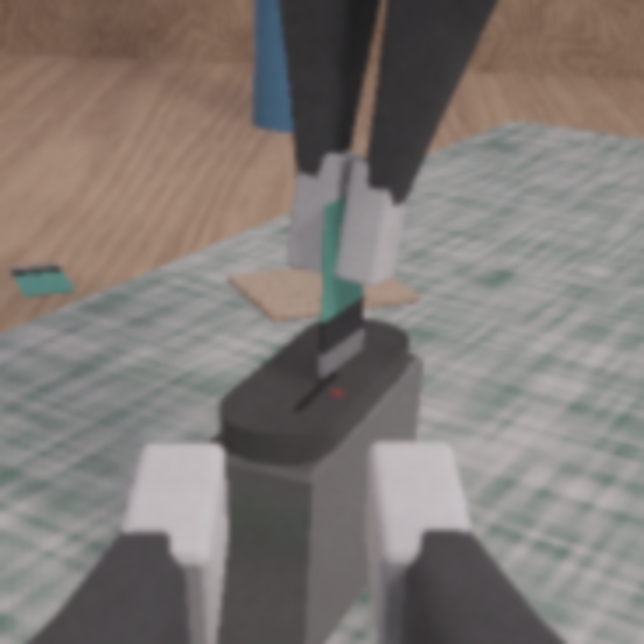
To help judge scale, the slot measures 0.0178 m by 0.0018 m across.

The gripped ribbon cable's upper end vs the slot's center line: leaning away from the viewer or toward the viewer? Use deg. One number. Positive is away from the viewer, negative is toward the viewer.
3

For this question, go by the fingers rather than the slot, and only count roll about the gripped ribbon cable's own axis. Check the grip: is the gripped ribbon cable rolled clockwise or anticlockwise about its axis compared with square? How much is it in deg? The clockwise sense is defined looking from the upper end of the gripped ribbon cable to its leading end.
3° clockwise

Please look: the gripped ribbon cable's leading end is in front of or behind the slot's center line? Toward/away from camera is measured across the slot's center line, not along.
Behind

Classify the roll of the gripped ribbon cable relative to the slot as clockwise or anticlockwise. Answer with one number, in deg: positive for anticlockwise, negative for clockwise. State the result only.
-3

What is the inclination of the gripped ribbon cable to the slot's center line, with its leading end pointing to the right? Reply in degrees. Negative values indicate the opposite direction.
1
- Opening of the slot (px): [315, 390]
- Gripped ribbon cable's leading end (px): [340, 362]
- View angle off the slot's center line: 65°
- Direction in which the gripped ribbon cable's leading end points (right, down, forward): [-0.01, 0.88, 0.47]
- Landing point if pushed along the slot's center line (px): [340, 369]
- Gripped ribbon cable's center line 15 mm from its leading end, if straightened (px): [345, 281]
